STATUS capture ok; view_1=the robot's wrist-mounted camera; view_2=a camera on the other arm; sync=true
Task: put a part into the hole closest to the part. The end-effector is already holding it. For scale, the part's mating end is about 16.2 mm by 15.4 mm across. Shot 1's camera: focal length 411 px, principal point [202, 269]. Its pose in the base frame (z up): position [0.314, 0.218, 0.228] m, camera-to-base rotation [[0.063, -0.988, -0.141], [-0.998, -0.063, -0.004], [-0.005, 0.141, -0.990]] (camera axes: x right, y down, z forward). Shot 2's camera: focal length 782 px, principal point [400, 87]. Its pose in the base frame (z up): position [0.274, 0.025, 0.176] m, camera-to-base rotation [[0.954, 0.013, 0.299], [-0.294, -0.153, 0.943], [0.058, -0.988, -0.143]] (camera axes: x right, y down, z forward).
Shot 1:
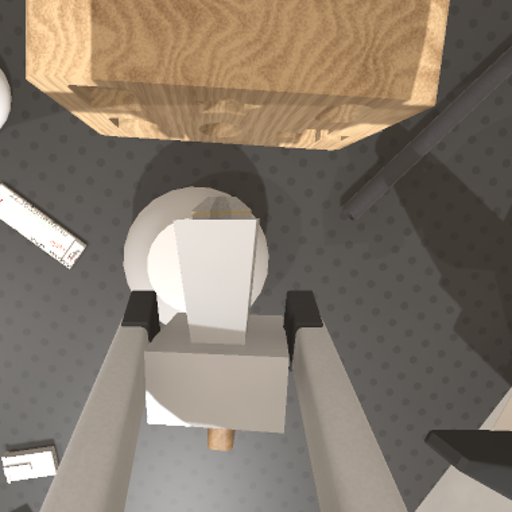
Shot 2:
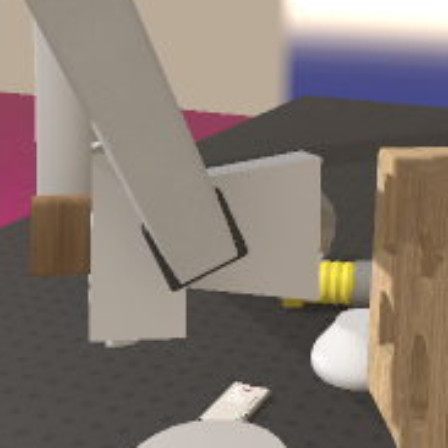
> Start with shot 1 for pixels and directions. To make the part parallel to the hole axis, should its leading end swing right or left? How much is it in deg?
Right, 4°

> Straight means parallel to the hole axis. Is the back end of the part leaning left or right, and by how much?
Right, 4°

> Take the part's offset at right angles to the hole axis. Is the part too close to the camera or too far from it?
Too close

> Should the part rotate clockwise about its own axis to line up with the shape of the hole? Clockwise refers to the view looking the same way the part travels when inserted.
Yes
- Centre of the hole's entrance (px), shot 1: [225, 106]
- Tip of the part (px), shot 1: [222, 196]
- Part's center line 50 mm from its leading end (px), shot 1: [222, 371]
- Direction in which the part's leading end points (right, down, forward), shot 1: [-0.01, -0.99, -0.13]
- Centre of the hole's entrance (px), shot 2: [427, 256]
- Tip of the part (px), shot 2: [332, 221]
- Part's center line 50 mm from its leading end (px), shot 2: [124, 231]
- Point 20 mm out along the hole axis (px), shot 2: [354, 260]
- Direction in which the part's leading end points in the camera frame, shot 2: [0.93, 0.01, 0.37]
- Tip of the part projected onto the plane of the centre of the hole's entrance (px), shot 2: [430, 217]
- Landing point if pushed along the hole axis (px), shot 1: [229, 96]

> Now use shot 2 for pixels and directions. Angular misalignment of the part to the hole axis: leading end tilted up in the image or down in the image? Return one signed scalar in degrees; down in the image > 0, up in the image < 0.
-1
